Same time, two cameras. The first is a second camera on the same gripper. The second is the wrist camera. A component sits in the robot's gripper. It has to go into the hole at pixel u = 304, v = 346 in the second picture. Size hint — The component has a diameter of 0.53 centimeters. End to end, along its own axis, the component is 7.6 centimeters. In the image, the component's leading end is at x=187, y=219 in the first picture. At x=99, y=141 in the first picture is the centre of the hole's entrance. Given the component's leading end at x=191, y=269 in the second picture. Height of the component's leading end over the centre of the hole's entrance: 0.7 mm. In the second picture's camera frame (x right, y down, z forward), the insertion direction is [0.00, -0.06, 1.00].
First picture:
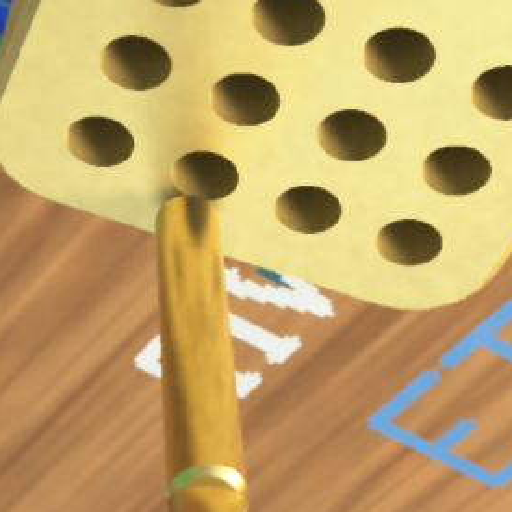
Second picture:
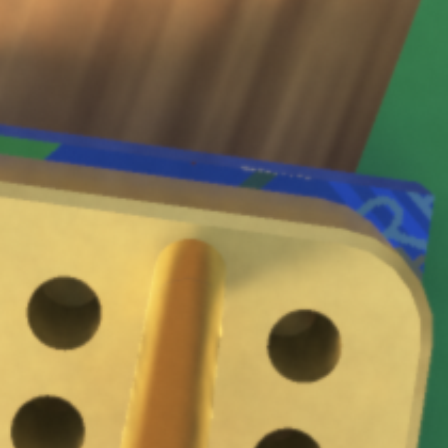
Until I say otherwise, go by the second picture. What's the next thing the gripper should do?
Swing the component's back end 5° right and 14° up in the image, pivoting on its leading end. Shift the component 8.4 mm right and 5.8 mm down in the image. Then slide it straight in.
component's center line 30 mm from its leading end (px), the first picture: x=204, y=459
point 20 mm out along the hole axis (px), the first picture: x=63, y=331
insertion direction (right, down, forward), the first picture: [0.08, -0.67, 0.74]
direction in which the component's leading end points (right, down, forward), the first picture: [-0.05, -0.49, 0.87]
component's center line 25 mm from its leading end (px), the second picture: x=167, y=425
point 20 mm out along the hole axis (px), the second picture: x=329, y=405
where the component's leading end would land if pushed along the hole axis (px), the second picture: x=190, y=268
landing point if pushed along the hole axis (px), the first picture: x=187, y=213
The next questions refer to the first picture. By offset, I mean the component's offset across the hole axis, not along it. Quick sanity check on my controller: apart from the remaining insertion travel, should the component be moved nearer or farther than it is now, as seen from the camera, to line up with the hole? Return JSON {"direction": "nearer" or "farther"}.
{"direction": "nearer"}
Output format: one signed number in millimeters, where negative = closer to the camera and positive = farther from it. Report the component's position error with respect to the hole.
6.4
